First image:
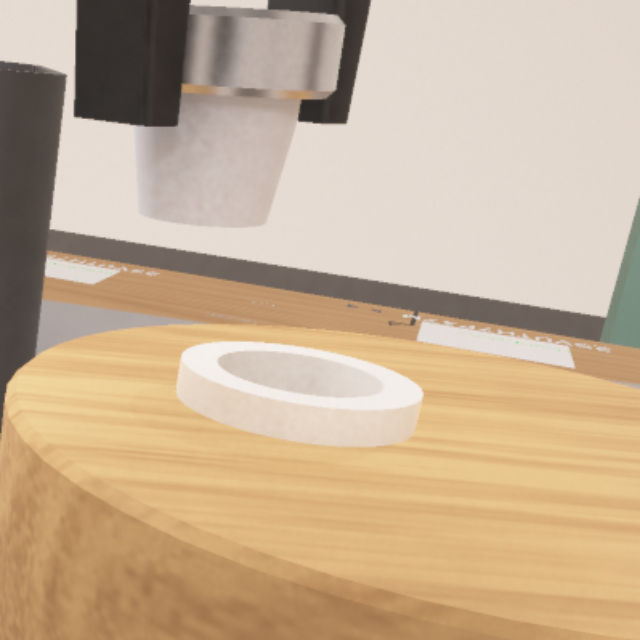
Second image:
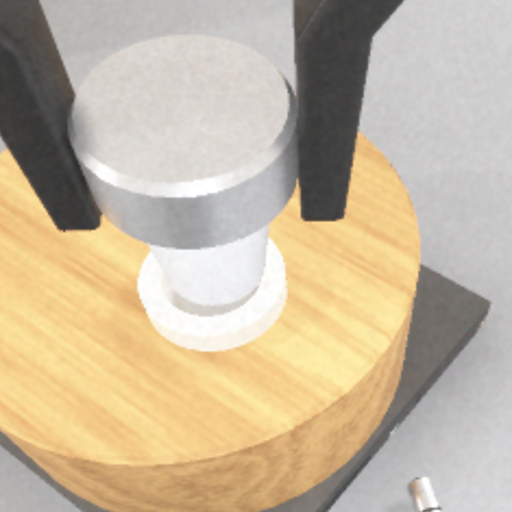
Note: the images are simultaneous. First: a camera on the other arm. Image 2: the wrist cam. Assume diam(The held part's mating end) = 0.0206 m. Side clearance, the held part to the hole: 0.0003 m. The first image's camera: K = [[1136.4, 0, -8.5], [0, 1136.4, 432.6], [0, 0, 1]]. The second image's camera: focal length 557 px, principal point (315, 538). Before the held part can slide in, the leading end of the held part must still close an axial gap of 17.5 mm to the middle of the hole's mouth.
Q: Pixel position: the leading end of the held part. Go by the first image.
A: (202, 216)
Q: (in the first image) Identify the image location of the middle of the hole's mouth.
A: (299, 372)
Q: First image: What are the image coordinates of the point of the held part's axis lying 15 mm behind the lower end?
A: (216, 97)
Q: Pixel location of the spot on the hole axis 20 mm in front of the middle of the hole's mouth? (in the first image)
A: (329, 217)
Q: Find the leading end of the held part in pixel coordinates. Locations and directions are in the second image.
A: (215, 265)
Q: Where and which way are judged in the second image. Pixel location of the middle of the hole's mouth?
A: (211, 275)
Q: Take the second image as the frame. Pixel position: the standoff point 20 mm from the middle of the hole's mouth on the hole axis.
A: (186, 185)
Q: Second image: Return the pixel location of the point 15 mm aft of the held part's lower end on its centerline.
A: (197, 182)
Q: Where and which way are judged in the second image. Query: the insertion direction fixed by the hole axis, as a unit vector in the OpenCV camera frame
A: [0.04, 0.34, 0.94]
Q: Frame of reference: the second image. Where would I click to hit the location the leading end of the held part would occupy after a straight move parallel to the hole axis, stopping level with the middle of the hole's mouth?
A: (234, 336)
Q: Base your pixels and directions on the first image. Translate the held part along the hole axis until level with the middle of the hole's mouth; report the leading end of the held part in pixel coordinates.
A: (182, 345)
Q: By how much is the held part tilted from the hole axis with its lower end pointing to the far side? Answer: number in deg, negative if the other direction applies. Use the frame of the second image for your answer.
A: 1.4
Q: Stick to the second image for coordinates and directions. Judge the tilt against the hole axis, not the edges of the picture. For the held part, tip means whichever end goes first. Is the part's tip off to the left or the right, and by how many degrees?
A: The left, 2.0°
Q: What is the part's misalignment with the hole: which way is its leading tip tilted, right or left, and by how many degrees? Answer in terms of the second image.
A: Left, 2.0 degrees
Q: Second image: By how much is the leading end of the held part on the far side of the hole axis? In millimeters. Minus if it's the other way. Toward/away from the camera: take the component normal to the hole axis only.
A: -16
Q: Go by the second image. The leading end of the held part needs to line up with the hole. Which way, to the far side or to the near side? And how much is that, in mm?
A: 16 mm to the far side
